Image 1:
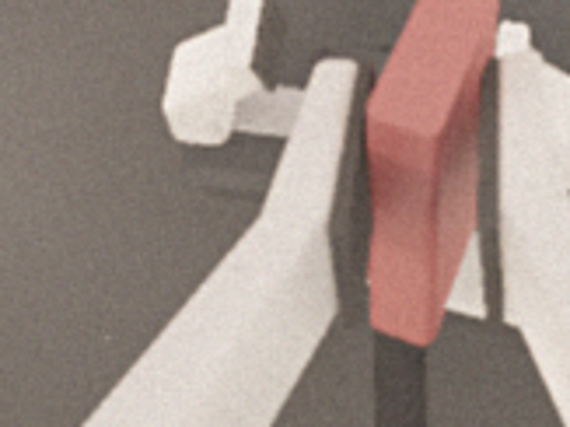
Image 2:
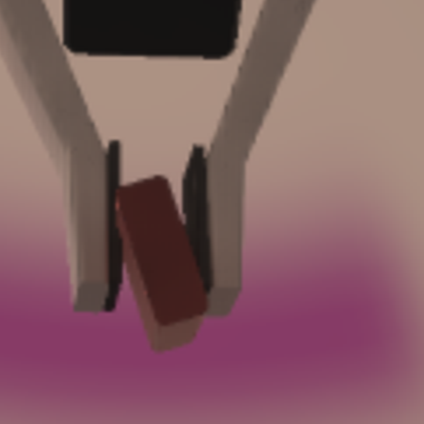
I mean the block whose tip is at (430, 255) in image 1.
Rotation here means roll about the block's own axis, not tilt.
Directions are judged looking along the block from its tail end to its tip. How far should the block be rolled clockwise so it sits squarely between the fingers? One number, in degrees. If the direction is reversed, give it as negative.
-18
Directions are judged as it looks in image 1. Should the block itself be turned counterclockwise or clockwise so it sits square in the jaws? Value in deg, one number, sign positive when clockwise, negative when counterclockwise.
-18
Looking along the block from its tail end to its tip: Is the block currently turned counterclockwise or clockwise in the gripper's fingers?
clockwise
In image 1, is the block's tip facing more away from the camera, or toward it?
away
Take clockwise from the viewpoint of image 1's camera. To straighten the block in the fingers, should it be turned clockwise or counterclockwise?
counterclockwise
